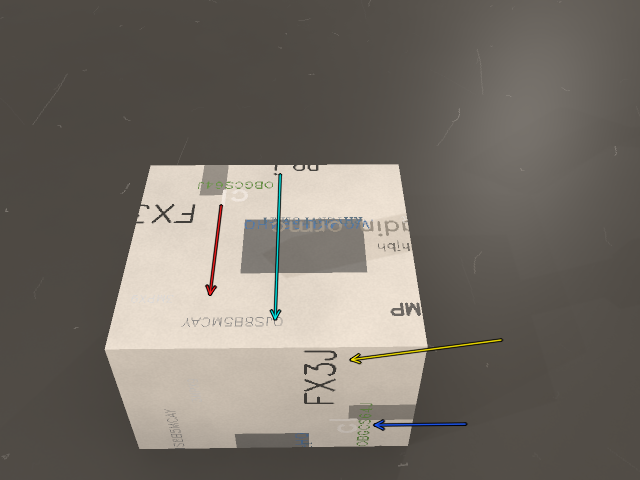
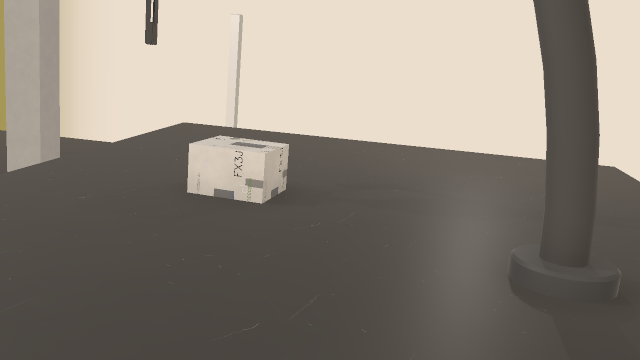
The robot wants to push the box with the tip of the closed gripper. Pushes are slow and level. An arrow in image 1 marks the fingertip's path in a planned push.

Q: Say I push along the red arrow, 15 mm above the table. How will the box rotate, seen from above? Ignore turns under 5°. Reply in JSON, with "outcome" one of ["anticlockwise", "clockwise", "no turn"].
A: {"outcome": "anticlockwise"}
